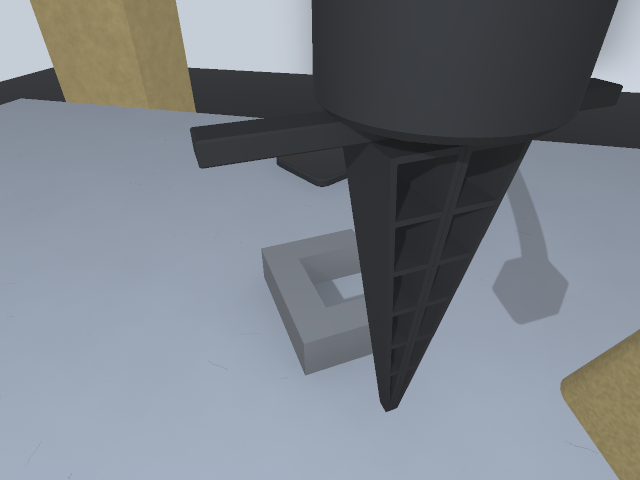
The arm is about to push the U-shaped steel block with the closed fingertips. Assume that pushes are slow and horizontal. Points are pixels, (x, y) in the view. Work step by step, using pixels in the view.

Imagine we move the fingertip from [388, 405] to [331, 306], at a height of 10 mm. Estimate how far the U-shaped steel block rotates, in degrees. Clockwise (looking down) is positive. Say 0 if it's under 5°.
Center of mass: [322, 294]
Looking along the push, its line passes 2 mm right of the center of mass.
That leaves almost no lever to turn it.
Answer: 0
